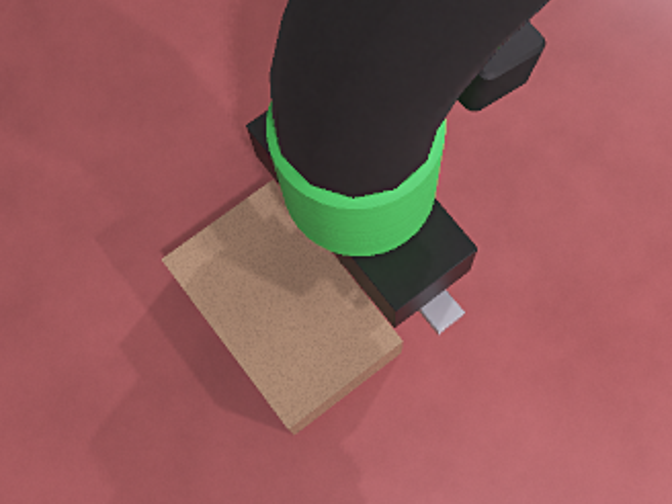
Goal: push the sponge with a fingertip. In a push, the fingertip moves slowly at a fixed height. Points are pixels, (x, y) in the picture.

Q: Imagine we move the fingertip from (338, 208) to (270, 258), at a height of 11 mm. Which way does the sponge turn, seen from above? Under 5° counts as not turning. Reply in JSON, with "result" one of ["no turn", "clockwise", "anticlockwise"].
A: {"result": "anticlockwise"}
